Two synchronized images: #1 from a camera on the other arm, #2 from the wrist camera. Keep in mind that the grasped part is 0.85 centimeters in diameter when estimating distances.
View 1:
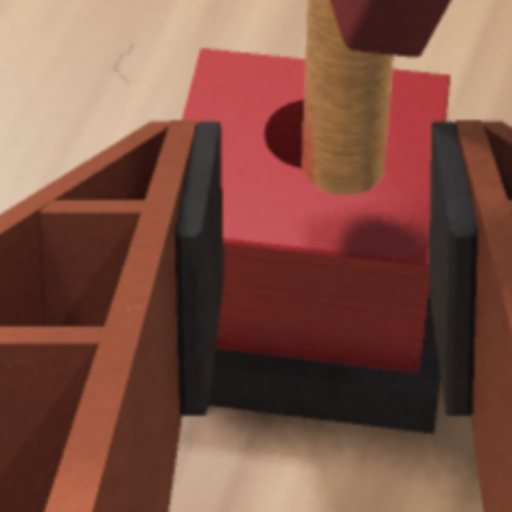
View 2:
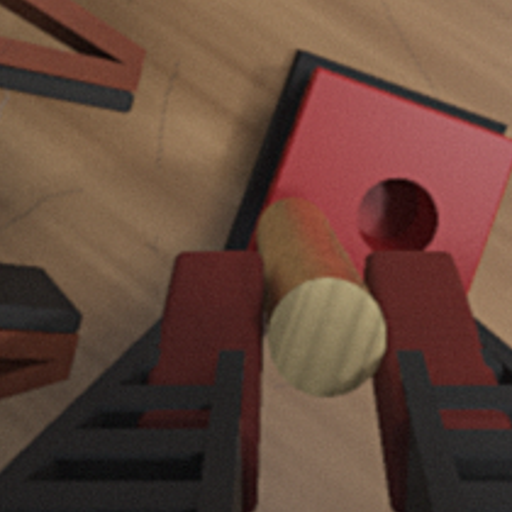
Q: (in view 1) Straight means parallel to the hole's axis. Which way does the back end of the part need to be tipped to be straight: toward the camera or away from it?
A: The back end needs to be tipped toward the camera.
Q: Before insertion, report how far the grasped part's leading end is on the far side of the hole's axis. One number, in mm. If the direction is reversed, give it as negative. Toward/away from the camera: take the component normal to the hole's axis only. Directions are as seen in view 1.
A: -13.0
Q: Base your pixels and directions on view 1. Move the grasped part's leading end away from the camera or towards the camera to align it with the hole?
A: Away
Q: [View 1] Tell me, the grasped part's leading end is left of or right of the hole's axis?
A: Right
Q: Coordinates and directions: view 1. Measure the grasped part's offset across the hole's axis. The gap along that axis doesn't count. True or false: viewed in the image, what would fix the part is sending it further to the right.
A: False
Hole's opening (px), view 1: x=311, y=133
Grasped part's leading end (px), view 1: x=343, y=164
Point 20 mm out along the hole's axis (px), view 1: x=313, y=5
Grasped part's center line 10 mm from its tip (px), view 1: x=347, y=94
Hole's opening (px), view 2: x=397, y=218
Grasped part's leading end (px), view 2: x=293, y=234
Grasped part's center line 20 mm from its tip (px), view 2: x=305, y=272
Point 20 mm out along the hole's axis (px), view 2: x=421, y=245
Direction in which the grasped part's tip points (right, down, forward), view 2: [-0.05, 0.04, 1.00]
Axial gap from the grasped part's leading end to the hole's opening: 10.0 mm
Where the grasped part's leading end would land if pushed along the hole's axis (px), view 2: x=292, y=221
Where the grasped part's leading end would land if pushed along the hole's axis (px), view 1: x=341, y=226
